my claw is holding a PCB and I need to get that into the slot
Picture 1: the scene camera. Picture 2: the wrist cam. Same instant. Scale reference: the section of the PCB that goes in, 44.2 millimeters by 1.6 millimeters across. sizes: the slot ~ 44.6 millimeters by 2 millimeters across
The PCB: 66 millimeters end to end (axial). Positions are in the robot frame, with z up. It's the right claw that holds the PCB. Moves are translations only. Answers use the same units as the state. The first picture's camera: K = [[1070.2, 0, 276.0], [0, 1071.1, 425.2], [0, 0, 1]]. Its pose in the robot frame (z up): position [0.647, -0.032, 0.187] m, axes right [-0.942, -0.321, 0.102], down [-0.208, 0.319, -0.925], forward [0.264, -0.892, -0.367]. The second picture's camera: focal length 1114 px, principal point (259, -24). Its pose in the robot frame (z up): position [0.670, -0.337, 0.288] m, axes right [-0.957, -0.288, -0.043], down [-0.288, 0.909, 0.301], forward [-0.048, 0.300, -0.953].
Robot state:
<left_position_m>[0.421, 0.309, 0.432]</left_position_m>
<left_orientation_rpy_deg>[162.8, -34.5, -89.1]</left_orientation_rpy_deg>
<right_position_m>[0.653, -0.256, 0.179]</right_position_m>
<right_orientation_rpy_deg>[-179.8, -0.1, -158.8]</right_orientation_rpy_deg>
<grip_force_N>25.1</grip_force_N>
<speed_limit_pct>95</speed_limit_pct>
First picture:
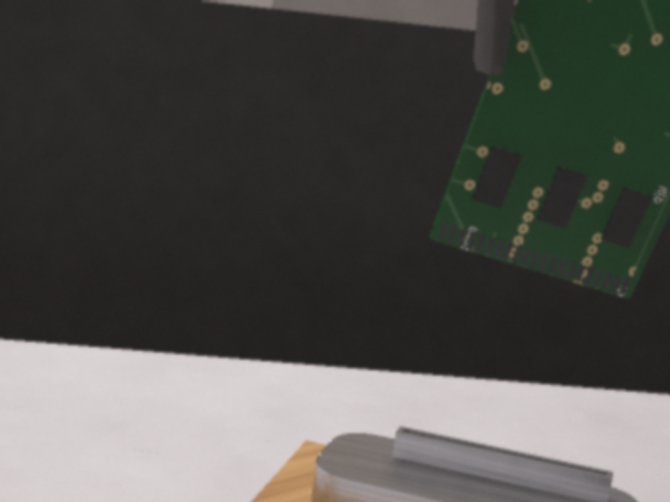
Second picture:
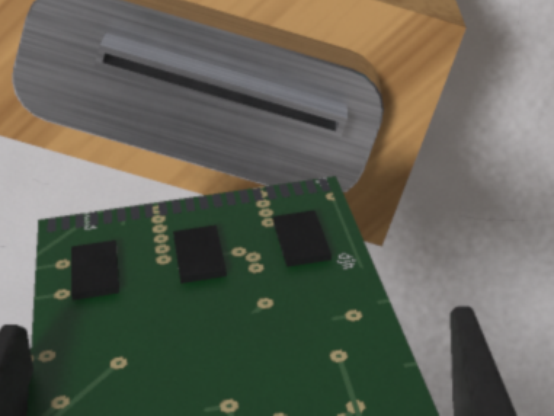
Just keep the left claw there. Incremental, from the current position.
[0.000, 0.000, 0.000]
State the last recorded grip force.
25.1 N
